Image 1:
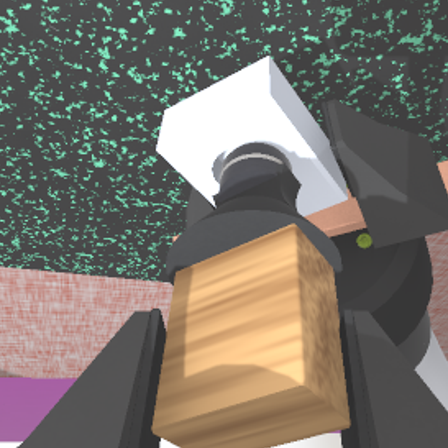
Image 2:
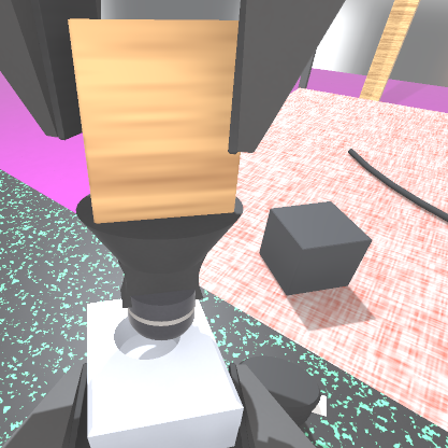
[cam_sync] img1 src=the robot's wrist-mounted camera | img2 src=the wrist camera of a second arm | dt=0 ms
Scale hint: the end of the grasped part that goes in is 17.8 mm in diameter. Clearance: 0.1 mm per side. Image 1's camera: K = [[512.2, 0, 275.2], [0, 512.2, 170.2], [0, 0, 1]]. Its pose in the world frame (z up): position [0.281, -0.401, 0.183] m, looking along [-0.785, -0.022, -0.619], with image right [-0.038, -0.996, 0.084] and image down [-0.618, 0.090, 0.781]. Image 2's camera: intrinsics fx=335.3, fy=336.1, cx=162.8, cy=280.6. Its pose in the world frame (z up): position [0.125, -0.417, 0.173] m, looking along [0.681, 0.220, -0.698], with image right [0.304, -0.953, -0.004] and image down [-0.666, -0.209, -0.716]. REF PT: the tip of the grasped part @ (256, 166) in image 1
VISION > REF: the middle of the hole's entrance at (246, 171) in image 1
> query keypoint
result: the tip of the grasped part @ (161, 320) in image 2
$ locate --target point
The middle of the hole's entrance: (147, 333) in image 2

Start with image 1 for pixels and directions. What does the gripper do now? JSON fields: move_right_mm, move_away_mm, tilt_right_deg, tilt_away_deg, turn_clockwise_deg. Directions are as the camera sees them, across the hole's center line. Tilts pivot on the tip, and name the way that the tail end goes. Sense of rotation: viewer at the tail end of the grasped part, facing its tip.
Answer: {"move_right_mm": -2.6, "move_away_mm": 3.9, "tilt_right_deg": 0, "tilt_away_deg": 4, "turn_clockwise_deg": 0}
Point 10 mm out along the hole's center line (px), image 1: (245, 199)
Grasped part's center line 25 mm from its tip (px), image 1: (255, 241)
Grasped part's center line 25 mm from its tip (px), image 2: (160, 236)
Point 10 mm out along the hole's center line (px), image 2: (145, 305)
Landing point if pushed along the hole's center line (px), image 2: (161, 326)
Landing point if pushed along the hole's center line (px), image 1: (256, 160)
